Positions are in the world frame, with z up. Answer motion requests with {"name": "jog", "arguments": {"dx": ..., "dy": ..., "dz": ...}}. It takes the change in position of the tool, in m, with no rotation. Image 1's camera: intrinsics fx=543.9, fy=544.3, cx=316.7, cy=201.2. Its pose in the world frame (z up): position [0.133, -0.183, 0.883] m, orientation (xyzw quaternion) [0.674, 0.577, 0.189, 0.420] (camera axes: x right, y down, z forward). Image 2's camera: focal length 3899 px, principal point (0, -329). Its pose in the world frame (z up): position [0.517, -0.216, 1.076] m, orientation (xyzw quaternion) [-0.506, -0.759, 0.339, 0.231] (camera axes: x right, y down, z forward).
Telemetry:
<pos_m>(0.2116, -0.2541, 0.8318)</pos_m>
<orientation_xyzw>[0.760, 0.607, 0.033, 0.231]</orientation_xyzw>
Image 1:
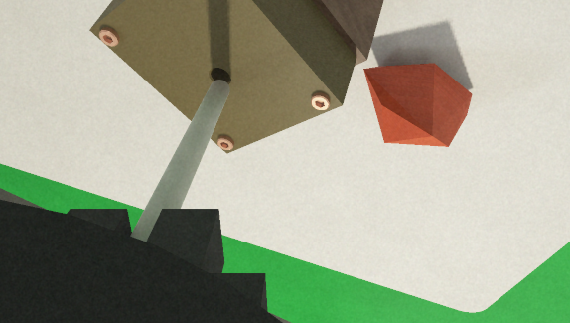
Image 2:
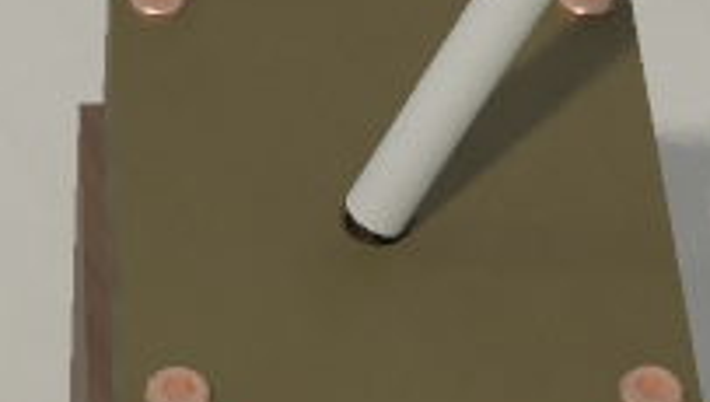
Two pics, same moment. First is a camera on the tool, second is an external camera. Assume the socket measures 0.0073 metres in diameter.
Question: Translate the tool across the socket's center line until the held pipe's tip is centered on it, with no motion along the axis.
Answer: {"name": "jog", "arguments": {"dx": -0.0026, "dy": -0.0002, "dz": 0.0000}}
